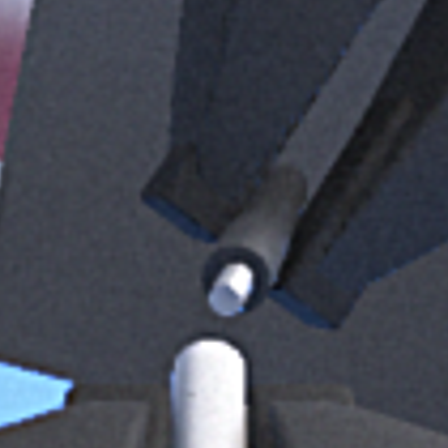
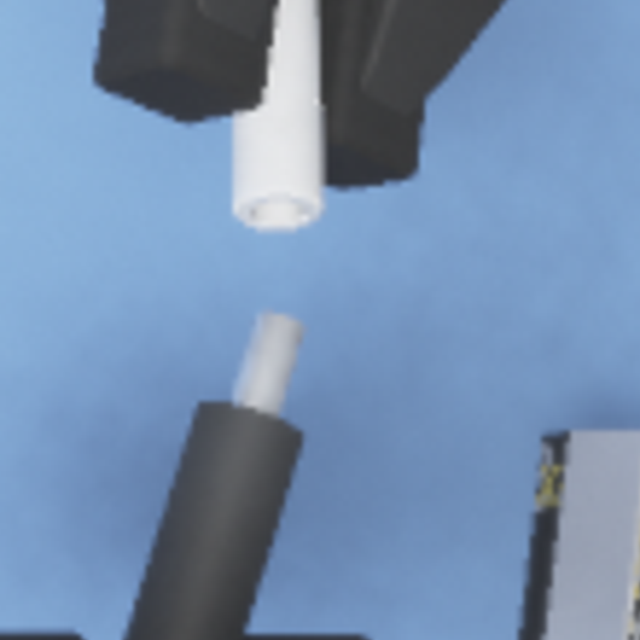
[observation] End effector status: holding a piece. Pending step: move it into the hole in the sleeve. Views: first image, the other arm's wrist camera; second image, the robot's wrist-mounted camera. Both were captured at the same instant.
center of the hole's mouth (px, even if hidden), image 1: (208, 367)
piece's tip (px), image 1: (226, 299)
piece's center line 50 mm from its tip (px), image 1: (277, 199)
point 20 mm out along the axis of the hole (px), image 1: (208, 268)
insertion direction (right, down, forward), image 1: [0.01, 0.50, -0.87]
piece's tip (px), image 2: (281, 321)
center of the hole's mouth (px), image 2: (278, 213)
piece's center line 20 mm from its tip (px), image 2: (200, 585)
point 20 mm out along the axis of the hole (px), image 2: (282, 466)
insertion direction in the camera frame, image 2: [0.00, -0.96, 0.30]
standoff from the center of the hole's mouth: 10.0 mm
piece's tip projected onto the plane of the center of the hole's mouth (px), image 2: (279, 197)
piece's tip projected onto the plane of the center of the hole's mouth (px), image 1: (227, 351)

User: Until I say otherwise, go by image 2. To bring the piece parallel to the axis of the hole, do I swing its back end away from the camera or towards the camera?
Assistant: towards

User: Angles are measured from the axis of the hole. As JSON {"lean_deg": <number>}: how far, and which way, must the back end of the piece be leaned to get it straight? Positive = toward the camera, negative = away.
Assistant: {"lean_deg": 4}

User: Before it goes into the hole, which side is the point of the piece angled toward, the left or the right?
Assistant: It's angled toward the right.

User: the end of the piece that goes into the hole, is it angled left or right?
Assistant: right

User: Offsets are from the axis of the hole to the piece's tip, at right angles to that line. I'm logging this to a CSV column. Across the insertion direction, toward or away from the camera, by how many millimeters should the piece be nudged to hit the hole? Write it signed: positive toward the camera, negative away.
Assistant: -2.7

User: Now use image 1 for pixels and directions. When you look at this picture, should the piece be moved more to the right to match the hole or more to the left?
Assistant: left

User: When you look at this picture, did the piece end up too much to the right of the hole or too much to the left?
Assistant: right

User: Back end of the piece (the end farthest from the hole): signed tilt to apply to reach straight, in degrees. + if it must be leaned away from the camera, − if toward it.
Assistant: -15°

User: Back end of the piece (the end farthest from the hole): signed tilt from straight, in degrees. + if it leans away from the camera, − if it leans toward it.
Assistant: 15°
